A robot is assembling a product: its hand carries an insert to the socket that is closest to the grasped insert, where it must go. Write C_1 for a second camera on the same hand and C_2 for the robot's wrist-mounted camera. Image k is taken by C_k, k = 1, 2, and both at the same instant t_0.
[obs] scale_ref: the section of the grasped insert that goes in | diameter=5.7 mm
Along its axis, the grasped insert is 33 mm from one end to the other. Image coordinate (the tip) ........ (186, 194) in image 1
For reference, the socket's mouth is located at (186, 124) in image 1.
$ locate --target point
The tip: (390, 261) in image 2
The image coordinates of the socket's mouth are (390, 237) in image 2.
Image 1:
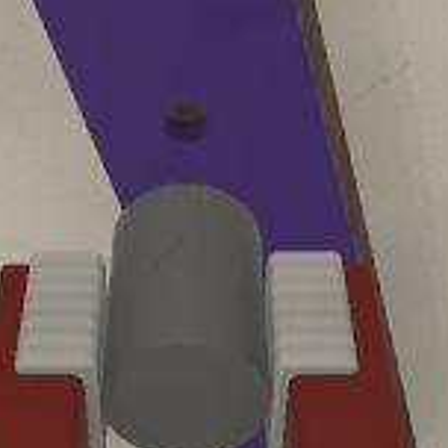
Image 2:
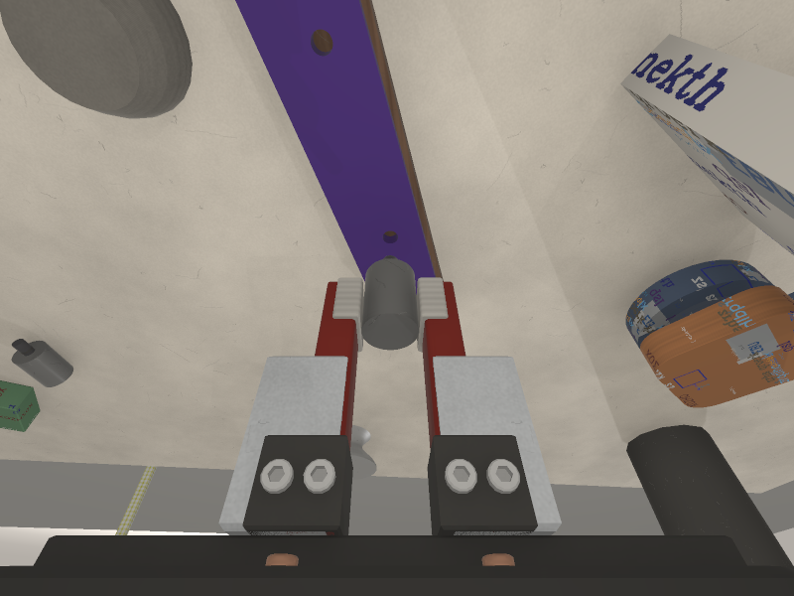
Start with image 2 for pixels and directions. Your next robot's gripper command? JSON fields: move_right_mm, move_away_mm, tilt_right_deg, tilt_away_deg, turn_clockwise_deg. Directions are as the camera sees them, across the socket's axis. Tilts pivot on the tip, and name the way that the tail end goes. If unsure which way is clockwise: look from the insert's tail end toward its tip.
{"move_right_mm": 0.1, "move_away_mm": 0.0, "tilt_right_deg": 0, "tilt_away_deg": 0, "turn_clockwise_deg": 0}

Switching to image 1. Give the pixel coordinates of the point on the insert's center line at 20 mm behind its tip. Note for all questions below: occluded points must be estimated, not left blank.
(186, 312)

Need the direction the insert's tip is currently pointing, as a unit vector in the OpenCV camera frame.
[0.00, -0.70, 0.72]

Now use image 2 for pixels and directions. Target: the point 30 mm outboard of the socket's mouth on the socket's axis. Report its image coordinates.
(390, 291)

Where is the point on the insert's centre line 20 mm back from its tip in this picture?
(390, 301)

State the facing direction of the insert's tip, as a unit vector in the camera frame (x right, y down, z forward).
[0.00, -0.70, 0.71]

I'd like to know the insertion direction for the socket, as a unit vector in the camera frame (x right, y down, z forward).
[0.00, -0.70, 0.71]

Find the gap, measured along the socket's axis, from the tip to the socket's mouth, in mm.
14.6 mm

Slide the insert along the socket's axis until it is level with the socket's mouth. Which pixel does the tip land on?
(390, 237)

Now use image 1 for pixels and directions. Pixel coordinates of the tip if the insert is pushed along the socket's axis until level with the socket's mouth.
(186, 123)

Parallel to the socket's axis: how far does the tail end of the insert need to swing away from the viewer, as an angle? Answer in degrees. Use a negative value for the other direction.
0
